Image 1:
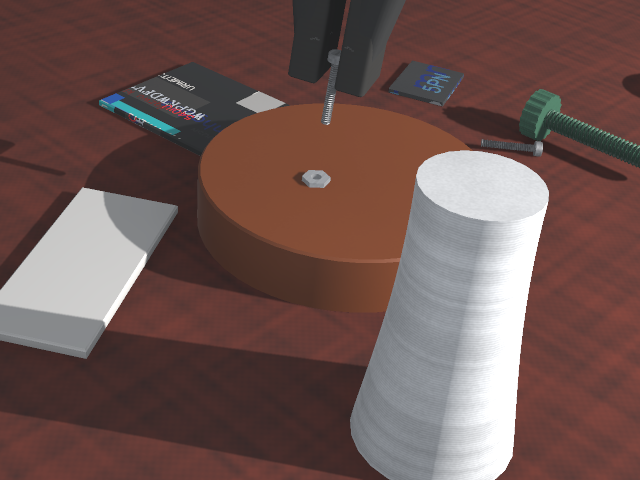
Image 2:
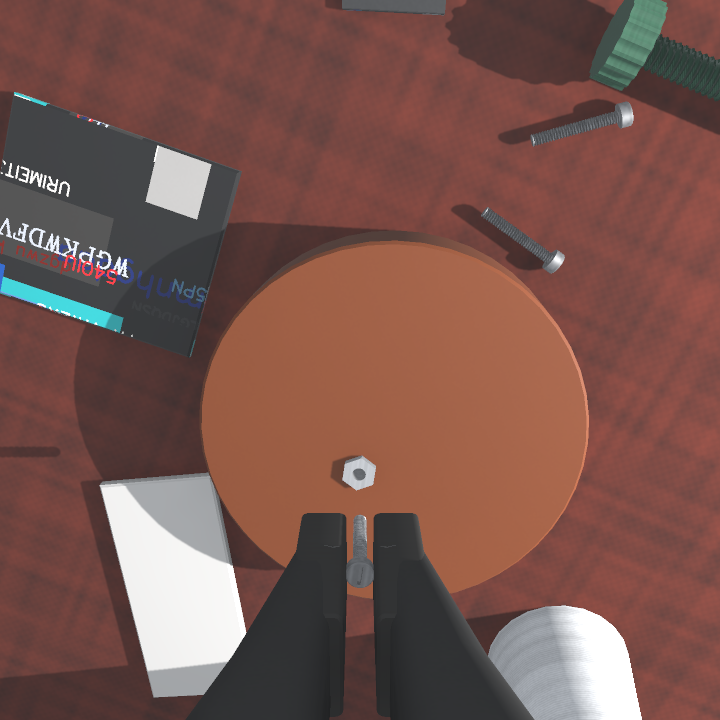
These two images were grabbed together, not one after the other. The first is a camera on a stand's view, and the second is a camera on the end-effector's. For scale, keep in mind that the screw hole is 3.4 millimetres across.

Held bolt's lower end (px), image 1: [325, 122]
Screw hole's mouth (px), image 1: [316, 176]
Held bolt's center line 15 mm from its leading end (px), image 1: [333, 78]
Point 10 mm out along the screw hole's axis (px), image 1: [318, 149]
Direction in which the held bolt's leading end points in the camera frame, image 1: [-0.16, 0.82, 0.55]
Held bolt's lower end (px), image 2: [359, 520]
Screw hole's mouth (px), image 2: [359, 474]
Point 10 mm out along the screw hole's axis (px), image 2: [356, 493]
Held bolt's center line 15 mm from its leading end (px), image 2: [359, 554]
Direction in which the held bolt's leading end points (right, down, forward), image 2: [0.00, -0.26, 0.97]
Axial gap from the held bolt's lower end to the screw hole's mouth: 20.5 mm
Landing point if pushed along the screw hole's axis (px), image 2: [365, 478]
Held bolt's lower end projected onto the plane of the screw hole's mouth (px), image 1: [319, 179]
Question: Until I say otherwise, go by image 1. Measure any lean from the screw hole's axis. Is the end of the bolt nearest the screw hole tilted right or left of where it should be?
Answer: left
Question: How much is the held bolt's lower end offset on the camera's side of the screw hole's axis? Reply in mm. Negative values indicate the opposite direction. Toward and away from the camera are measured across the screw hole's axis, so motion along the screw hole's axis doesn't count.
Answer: 1.5
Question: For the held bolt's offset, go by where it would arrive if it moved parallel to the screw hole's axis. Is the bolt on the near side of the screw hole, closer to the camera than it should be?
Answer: Yes
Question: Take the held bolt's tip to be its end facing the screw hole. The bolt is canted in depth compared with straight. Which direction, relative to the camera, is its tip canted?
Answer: Toward the camera
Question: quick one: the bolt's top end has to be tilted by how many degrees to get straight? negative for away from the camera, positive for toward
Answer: +2°
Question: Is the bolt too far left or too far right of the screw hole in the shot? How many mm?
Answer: Right, 1.2 mm
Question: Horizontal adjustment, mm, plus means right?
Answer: -1.2 mm
